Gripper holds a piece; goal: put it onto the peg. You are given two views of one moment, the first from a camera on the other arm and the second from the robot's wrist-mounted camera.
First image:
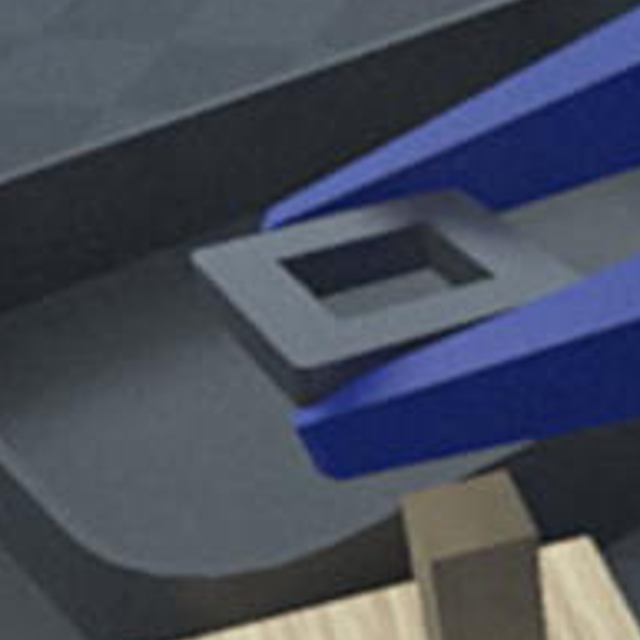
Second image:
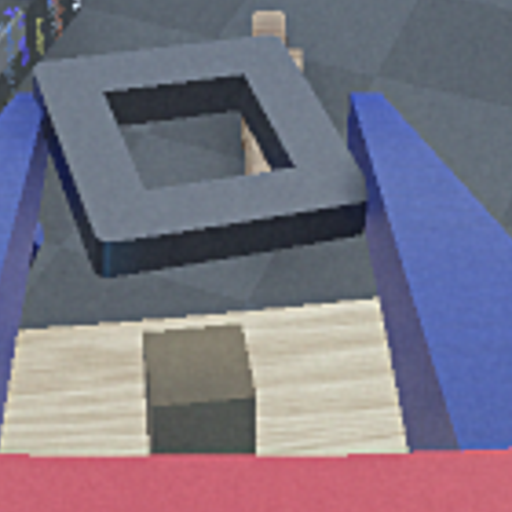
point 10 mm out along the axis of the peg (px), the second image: (197, 294)
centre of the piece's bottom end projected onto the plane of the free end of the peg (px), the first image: (424, 524)
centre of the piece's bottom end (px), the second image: (192, 166)
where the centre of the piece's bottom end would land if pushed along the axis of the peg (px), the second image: (195, 333)
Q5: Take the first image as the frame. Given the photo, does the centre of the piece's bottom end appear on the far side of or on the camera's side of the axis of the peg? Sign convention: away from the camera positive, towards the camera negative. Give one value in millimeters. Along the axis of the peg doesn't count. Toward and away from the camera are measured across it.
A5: -1
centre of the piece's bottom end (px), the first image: (391, 318)
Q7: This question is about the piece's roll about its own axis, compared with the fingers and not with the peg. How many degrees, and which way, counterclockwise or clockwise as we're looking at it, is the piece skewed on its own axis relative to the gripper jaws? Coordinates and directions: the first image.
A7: 18 degrees counterclockwise
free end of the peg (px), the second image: (198, 363)
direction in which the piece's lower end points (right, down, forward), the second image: [-0.08, 0.83, 0.56]
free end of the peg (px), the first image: (468, 514)
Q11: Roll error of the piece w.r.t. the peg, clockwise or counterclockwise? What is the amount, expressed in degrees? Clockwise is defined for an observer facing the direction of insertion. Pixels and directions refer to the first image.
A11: counterclockwise, 11°
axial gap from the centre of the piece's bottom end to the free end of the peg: 23 mm
